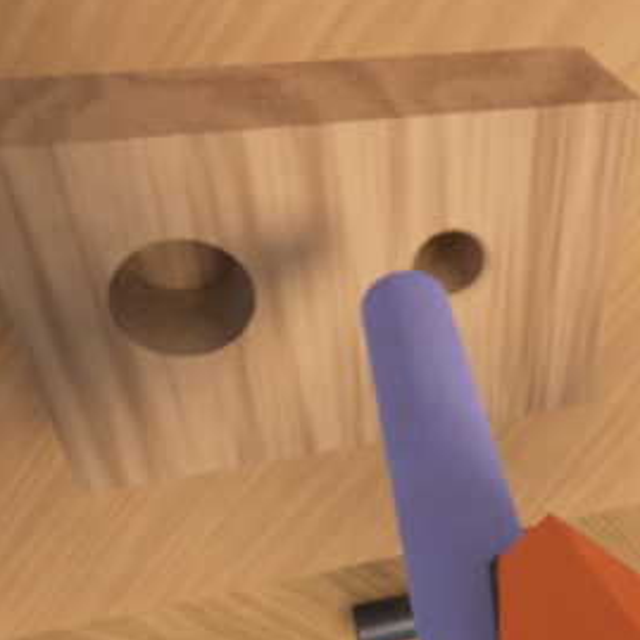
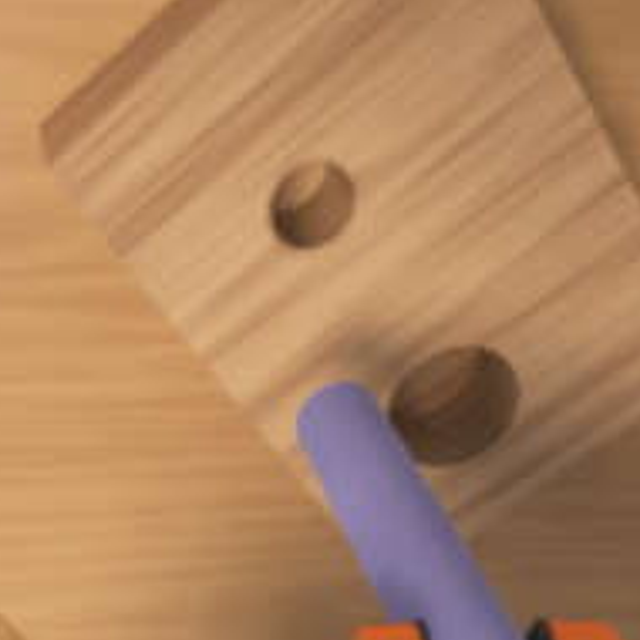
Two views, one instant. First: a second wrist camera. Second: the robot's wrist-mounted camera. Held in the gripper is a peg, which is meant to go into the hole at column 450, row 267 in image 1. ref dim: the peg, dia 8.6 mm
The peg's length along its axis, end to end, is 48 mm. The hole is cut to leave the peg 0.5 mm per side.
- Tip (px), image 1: x=405, y=308
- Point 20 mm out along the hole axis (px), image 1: x=499, y=359
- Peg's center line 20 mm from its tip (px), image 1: x=439, y=446
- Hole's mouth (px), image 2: x=314, y=208
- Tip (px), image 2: x=336, y=418
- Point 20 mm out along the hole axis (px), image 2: x=359, y=266
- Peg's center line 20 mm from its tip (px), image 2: x=395, y=525
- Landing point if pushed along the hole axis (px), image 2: x=291, y=338
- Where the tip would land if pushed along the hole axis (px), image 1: x=359, y=202
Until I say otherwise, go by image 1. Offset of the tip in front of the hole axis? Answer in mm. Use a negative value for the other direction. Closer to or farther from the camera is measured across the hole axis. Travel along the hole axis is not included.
+13.6
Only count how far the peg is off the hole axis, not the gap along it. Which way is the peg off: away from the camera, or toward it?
toward
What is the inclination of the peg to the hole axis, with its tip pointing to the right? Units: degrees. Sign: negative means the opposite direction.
+5
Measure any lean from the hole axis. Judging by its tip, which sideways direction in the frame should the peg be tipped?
Left
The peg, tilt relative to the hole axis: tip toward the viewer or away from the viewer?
Away
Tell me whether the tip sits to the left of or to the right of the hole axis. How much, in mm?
6.5 mm left
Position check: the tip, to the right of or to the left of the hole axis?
Left
